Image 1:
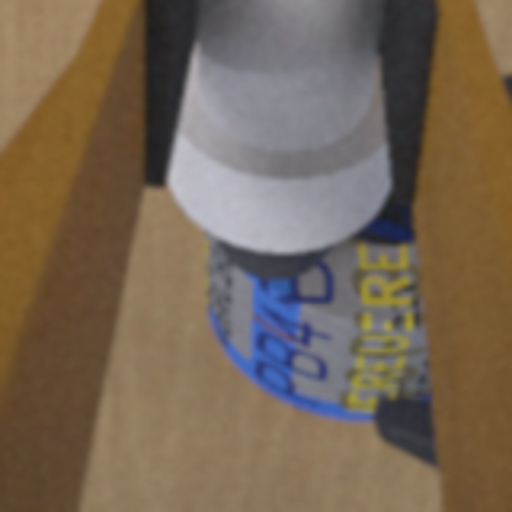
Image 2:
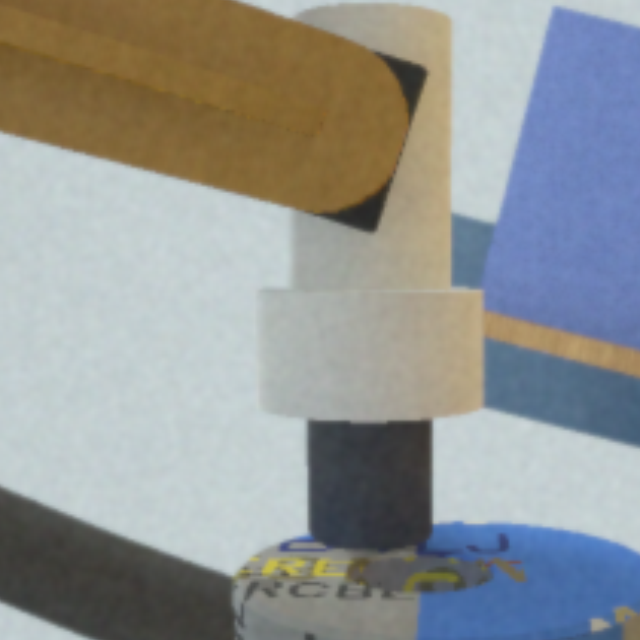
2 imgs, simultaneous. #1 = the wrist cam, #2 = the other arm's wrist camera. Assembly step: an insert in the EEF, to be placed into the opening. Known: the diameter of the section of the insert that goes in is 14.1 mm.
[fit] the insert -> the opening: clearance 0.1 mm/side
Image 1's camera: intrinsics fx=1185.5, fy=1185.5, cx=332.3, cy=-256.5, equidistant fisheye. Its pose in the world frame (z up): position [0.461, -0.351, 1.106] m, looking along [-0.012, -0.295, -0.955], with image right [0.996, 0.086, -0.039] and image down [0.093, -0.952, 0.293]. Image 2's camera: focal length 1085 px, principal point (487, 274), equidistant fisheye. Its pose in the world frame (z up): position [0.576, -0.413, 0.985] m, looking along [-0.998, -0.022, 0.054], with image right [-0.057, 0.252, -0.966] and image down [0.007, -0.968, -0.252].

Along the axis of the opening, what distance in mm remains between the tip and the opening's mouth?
0 mm
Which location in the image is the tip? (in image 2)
(371, 535)
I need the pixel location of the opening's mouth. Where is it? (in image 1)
(385, 197)
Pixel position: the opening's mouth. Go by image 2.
(421, 570)
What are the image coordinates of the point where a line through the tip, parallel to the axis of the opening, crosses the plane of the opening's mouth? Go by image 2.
(371, 536)
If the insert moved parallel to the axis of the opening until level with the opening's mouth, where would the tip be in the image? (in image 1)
(274, 235)
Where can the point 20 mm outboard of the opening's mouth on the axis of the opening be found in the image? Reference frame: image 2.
(420, 373)
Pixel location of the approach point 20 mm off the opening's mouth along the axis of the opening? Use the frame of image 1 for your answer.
(404, 93)
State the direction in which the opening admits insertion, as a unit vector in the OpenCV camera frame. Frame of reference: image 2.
[0.00, 1.00, 0.01]
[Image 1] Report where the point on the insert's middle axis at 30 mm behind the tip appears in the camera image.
(285, 69)
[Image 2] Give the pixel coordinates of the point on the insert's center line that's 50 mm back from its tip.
(370, 88)
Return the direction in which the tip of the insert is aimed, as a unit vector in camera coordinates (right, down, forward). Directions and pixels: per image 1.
[-0.07, 0.85, 0.52]
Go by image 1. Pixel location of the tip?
(274, 234)
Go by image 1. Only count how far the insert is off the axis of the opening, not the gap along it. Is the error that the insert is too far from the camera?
No
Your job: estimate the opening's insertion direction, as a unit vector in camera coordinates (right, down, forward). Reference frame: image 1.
[-0.07, 0.85, 0.52]
